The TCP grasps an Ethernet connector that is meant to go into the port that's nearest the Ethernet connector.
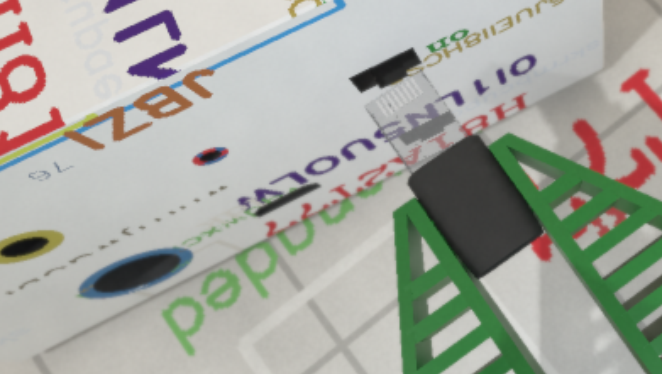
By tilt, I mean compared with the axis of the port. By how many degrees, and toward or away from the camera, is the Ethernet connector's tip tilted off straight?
7 degrees, toward the camera.

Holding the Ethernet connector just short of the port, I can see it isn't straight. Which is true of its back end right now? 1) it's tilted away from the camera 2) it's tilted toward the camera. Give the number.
1

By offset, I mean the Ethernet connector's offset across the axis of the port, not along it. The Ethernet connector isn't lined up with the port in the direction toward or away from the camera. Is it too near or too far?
Too near

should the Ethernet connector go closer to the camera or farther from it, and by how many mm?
farther from the camera, 1.3 mm

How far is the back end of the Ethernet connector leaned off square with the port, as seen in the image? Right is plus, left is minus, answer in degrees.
8°

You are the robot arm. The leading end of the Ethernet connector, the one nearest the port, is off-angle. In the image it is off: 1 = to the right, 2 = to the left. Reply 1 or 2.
2

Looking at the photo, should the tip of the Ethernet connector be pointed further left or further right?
It should be pointed further right.
